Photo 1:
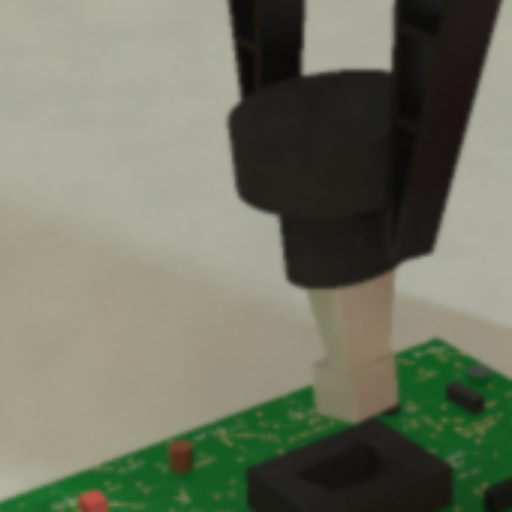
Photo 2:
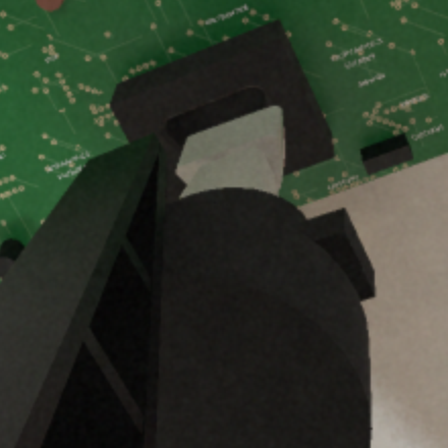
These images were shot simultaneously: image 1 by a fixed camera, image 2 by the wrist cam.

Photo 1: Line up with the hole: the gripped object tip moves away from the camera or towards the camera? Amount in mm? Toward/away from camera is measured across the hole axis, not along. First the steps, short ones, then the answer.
Photo 1: tip at [363, 405], hole at [349, 467]
Photo 2: tip at [243, 143], hole at [222, 131]
Let g be the gap along the axis, d the offset away from photo 1's camera, and s the offset to the right in photo 1
s ≈ 3.2 mm
In photo 1 it looks 13.4 mm out along the axis: 0.85 g + 0.52 d = 13.4
In photo 2 it looks 1.7 mm out along the axis: 0.47 g - 0.88 d + 0.12 s = 1.7
Solving: g = 12.6 mm, d = 5.2 mm
=> 5.2 mm towards
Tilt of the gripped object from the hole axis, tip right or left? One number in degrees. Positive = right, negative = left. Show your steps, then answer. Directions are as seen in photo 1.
Tip at [363, 405]
50 mm back along its center line: [341, 195]
If it were straight, that would be at [360, 193]
The difference has a component of 19.0 px left
At about 4.87 px/mm, that's 19.0 / 4.87 = 3.9 mm
Its rear end leans asin(3.9 / 50) = 4° that way, so its tip points right
=> +4
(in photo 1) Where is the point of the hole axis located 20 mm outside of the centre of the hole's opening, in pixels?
[347, 386]
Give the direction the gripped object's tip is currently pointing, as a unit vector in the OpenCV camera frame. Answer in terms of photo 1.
[0.11, 0.88, 0.46]
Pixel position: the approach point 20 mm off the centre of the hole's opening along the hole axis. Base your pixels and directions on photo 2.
[217, 185]
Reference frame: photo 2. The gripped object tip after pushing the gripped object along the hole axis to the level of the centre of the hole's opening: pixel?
[244, 112]
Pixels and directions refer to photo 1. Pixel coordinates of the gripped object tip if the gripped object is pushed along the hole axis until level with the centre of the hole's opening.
[363, 454]
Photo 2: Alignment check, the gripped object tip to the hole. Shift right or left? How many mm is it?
4.0 mm left
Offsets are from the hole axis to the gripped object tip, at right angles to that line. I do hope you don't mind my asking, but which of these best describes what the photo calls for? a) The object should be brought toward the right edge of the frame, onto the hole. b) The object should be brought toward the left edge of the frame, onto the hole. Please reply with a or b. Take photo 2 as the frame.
b
